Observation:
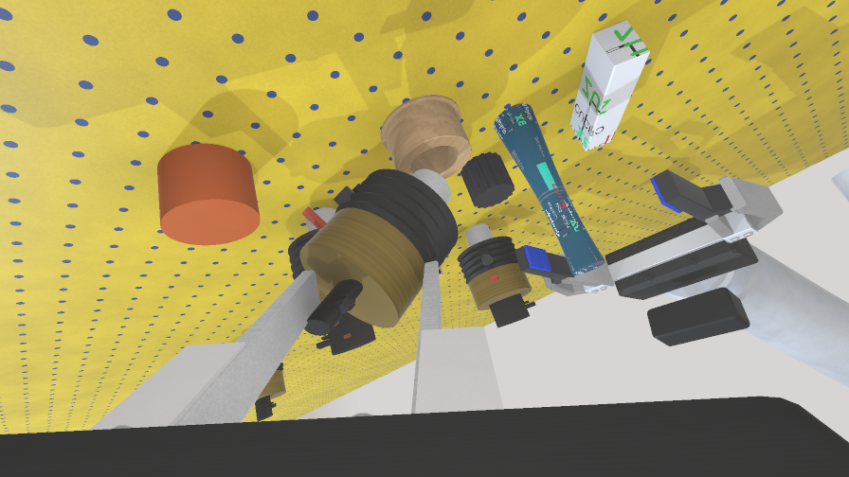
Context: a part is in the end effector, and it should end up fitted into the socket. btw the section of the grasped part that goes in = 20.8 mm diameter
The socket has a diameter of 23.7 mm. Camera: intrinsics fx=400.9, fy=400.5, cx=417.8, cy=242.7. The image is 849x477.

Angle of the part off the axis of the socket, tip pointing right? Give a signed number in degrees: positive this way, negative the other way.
42

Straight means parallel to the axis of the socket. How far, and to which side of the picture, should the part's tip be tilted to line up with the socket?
42° to the left

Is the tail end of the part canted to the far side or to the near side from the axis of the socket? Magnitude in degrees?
30° to the near side

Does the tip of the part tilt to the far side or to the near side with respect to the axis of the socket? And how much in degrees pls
30° to the far side

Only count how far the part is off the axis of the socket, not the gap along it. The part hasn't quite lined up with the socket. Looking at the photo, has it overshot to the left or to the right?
It has overshot to the left.

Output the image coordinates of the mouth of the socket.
(434, 162)

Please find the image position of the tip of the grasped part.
(432, 186)

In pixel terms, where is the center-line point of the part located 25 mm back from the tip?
(403, 221)

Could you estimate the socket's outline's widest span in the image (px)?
50

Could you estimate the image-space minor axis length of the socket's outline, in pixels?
27

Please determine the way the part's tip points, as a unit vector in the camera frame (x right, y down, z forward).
[0.52, -0.68, 0.52]

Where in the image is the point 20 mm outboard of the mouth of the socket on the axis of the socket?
(448, 197)

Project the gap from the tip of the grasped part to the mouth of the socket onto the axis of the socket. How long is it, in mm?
11.9 mm

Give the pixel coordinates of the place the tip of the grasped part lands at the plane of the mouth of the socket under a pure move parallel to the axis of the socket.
(424, 166)
